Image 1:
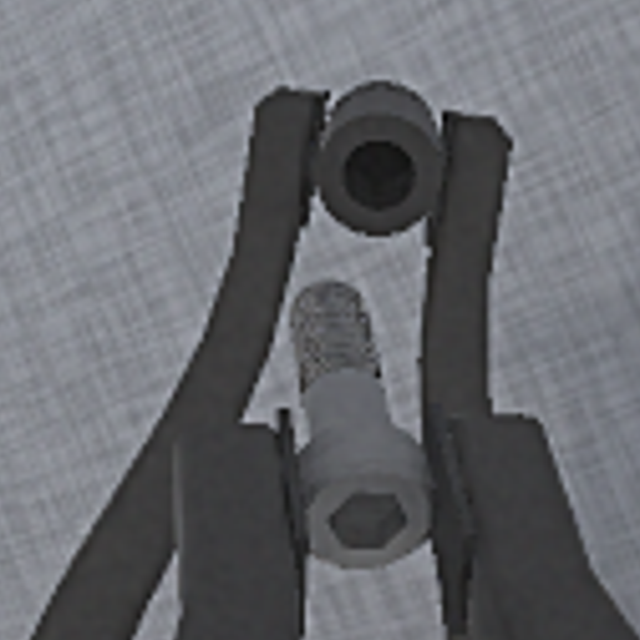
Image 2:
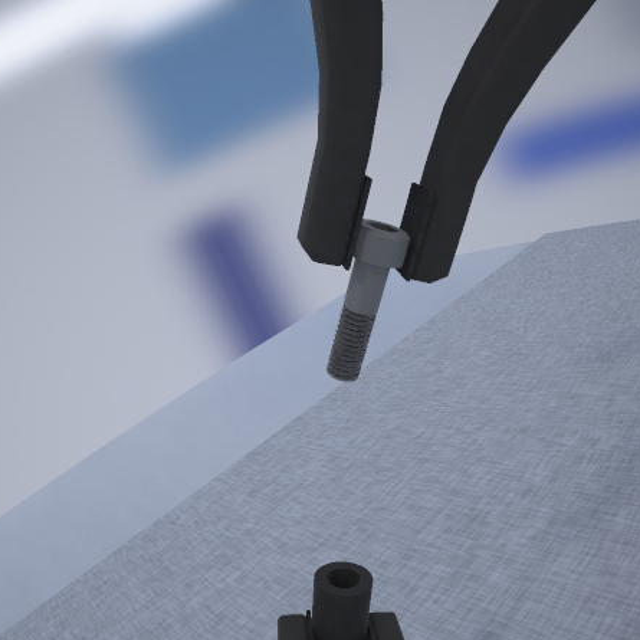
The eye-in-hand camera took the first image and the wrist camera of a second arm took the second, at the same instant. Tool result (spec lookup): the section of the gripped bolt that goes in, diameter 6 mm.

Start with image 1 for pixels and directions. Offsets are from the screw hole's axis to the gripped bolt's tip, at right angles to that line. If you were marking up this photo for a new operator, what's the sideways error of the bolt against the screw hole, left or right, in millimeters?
Left, 3.4 mm
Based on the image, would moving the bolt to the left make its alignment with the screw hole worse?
Yes
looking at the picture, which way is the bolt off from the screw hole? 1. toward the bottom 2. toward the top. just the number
1
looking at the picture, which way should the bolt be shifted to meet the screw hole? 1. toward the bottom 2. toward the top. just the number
2
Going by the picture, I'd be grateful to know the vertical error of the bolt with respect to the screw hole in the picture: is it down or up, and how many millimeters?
Down, 1.9 mm
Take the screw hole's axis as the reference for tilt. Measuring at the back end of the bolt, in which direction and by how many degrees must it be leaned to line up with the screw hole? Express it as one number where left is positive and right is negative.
+8°
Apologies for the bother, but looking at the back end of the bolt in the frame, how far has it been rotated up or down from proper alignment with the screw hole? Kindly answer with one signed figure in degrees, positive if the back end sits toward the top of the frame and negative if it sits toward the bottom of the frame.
-16°
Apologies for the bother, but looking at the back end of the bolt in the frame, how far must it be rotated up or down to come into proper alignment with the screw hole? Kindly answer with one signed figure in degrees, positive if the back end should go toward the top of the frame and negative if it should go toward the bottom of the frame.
+16°
